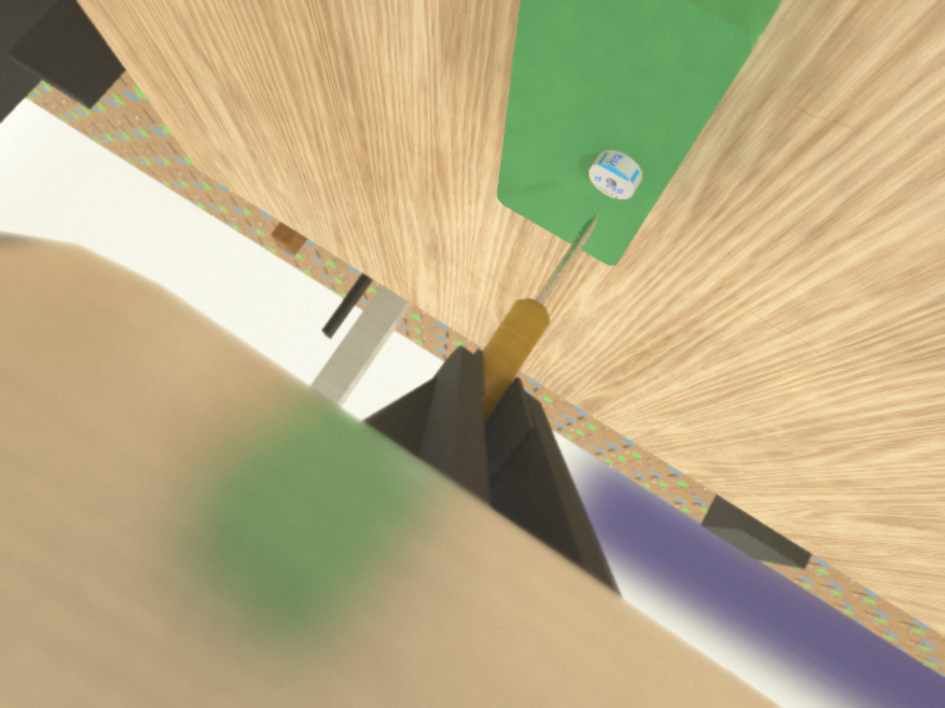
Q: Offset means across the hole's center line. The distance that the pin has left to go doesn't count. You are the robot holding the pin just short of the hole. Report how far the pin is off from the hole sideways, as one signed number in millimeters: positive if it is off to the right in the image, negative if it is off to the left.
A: +1.5 mm
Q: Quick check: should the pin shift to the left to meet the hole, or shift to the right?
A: It should shift to the left.
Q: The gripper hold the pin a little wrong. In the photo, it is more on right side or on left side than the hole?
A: Right side
